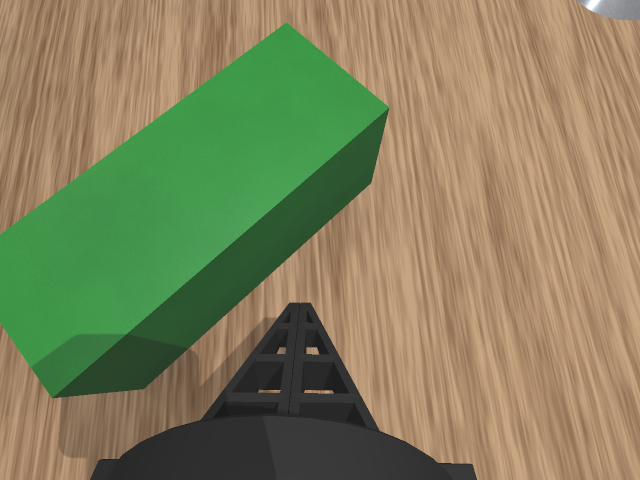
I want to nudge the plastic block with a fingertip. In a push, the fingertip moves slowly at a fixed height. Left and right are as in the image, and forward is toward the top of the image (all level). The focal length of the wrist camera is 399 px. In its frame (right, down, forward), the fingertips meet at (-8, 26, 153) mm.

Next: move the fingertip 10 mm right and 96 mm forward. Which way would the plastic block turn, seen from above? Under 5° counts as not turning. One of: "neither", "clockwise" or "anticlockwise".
anticlockwise

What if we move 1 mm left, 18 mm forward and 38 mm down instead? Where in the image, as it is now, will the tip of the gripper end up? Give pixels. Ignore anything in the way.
(303, 282)

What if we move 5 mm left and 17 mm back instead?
(285, 354)

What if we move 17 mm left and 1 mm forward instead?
(257, 305)

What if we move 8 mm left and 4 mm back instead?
(278, 318)

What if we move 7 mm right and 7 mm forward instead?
(317, 289)

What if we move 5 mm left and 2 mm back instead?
(288, 313)

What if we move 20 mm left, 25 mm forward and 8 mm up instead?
(249, 239)
